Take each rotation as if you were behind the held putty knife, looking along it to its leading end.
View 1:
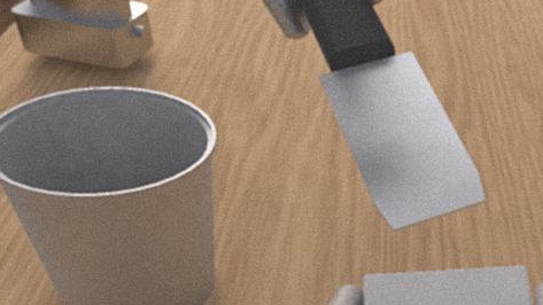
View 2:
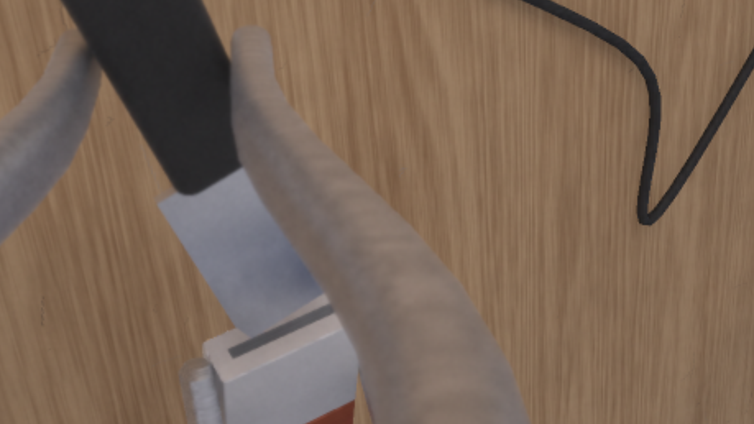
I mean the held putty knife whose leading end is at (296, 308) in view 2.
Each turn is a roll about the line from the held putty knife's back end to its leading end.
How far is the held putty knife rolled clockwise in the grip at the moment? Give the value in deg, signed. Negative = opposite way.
-26
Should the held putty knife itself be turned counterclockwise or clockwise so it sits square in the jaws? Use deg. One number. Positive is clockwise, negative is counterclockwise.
+26
